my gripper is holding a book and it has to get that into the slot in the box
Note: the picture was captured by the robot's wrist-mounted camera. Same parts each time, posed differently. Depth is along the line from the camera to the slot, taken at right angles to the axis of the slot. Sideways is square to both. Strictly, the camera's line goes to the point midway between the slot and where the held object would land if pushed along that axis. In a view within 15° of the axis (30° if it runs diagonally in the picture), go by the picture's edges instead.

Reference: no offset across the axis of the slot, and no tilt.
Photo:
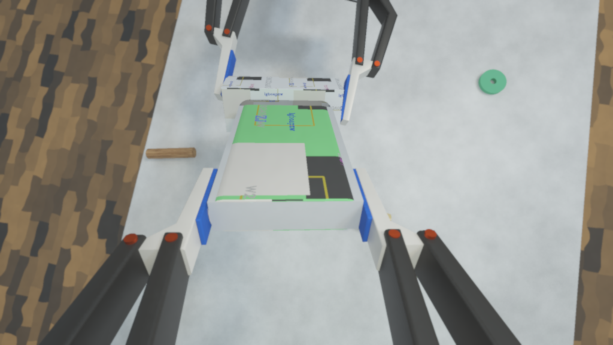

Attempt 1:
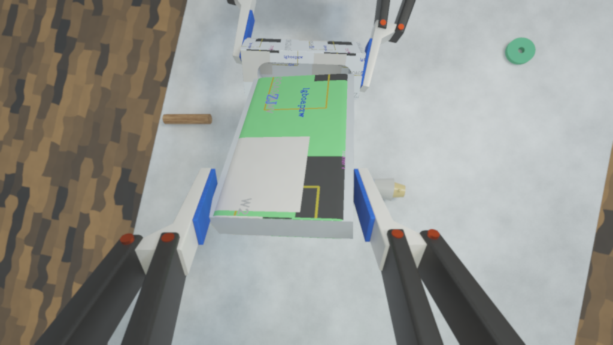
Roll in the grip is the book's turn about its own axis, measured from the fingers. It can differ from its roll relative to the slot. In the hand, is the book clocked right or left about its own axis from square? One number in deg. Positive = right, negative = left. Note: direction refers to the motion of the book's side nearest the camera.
-10

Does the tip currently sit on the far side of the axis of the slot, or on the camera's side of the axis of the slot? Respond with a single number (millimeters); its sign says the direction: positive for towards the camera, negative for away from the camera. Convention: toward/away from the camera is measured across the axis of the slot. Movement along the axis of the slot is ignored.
2.5

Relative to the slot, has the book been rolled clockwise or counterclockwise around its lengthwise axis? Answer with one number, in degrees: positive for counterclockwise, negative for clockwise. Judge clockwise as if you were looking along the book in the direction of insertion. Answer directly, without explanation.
9

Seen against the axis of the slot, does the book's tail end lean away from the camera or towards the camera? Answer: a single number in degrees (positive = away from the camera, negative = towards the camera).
13

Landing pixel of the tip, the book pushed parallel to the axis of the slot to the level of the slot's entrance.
(303, 74)

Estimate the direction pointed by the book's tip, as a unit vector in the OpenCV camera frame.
[0.10, -0.79, 0.60]

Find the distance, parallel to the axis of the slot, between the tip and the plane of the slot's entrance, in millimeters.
24.1 mm

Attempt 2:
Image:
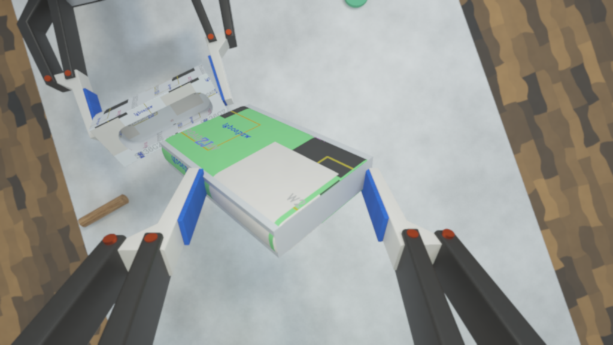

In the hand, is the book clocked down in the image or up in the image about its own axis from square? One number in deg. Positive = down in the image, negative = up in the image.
8

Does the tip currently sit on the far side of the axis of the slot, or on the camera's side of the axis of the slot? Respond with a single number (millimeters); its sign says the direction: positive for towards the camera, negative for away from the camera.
1.9

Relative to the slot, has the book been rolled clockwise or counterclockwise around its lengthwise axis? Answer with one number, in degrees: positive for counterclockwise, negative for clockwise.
-14

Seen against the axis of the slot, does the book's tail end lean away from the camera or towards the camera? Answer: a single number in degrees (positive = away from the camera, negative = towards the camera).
-1

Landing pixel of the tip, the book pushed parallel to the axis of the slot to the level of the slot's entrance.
(204, 114)

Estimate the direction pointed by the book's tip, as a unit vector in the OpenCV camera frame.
[-0.71, -0.39, 0.59]

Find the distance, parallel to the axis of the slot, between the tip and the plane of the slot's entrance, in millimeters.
36.8 mm

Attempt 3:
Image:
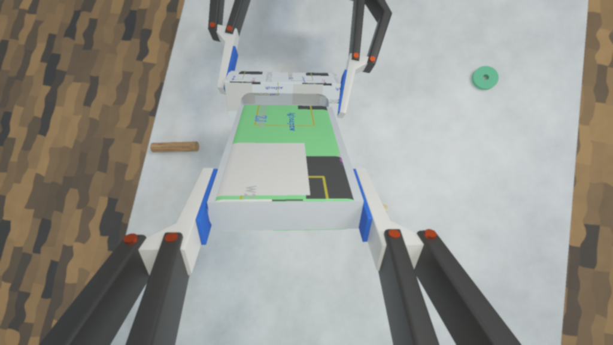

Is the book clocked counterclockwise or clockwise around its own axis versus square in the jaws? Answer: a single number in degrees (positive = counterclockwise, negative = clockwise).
0

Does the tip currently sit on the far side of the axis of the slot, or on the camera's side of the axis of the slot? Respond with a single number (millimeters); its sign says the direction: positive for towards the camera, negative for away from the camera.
0.0

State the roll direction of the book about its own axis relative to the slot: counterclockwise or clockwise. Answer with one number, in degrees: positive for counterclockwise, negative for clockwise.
0

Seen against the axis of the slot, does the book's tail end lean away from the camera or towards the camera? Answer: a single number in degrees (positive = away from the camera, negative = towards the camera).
0

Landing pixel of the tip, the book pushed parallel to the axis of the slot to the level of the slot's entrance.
(285, 106)

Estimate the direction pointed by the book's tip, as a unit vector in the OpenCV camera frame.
[-0.06, -0.57, 0.82]

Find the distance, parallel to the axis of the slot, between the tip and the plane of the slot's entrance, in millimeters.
22.8 mm

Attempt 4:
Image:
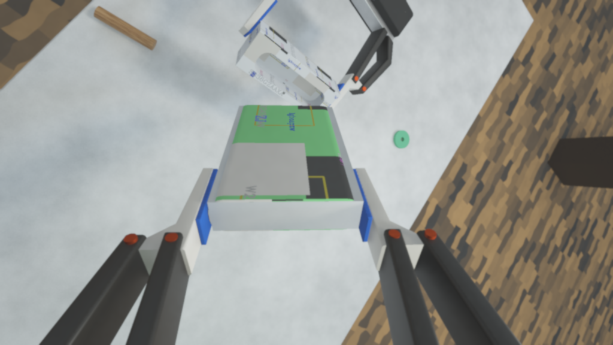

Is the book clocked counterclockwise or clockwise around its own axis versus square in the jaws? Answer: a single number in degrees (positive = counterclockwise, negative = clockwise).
0

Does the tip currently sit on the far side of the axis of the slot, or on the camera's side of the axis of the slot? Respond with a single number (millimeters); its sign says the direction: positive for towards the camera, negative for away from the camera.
1.3

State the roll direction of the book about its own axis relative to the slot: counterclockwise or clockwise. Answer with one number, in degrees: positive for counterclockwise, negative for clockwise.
38

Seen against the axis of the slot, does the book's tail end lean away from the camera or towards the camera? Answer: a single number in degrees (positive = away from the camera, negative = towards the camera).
-10

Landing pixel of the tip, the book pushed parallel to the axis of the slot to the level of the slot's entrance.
(282, 82)

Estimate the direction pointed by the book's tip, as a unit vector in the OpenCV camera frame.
[-0.06, -0.57, 0.82]

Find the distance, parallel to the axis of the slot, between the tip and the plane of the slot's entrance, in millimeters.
56.1 mm

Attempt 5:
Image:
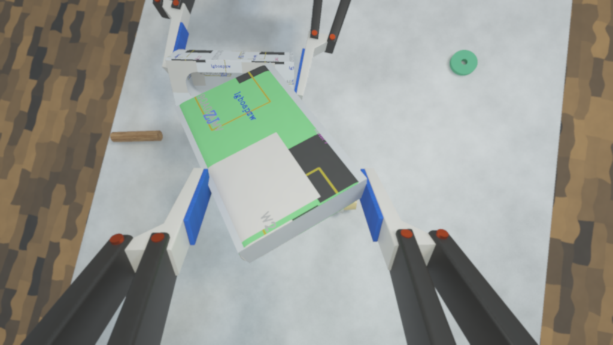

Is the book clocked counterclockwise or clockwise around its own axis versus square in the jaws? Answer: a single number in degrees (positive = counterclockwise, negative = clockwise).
12

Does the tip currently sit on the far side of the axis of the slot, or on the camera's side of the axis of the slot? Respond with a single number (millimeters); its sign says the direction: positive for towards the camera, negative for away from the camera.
2.8

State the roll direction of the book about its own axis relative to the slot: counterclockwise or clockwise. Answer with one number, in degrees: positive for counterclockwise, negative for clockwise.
16

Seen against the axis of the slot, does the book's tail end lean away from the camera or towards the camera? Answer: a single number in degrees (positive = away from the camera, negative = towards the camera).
2

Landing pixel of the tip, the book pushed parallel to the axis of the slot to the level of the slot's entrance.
(233, 82)

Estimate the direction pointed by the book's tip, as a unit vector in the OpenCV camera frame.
[-0.49, -0.71, 0.51]

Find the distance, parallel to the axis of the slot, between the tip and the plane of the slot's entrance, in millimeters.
26.3 mm

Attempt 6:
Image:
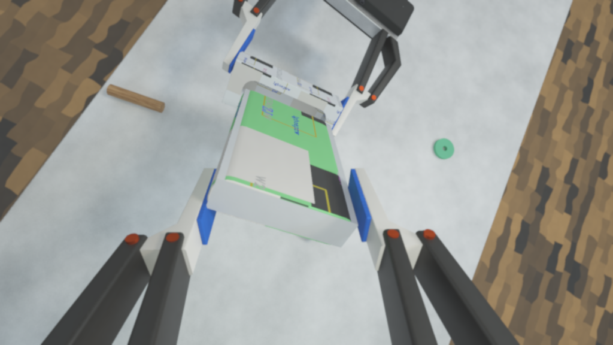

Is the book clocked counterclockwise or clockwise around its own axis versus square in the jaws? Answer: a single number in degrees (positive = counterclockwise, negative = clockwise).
-24

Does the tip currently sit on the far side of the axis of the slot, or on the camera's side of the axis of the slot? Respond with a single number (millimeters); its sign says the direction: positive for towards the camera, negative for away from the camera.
0.1

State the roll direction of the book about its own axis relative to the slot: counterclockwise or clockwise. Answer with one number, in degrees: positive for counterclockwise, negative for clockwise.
0

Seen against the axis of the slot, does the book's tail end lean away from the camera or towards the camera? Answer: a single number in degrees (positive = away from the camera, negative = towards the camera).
0

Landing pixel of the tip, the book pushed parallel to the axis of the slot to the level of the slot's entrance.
(284, 107)

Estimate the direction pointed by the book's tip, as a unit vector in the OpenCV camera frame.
[-0.06, -0.57, 0.82]

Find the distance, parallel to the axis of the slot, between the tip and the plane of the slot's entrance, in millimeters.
19.2 mm

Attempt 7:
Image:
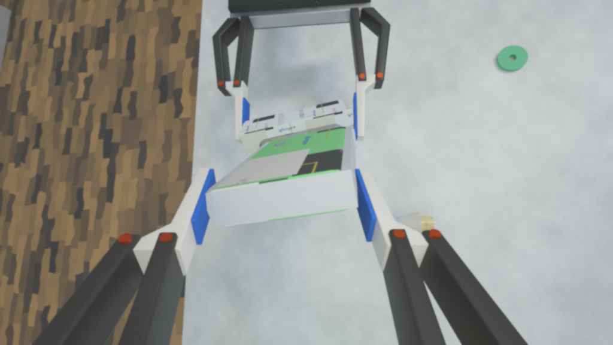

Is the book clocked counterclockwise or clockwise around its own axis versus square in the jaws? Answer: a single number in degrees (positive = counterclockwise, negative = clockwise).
14

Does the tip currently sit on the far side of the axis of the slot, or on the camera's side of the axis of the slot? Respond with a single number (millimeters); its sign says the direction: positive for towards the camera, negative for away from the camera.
2.0

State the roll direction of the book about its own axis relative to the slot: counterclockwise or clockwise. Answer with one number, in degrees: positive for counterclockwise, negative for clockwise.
1

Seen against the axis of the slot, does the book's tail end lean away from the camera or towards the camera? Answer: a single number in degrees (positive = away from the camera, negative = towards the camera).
-13

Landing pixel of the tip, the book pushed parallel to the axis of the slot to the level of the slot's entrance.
(308, 140)

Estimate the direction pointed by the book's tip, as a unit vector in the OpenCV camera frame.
[0.14, -0.32, 0.94]

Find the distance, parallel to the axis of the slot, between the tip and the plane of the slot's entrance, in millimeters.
9.7 mm
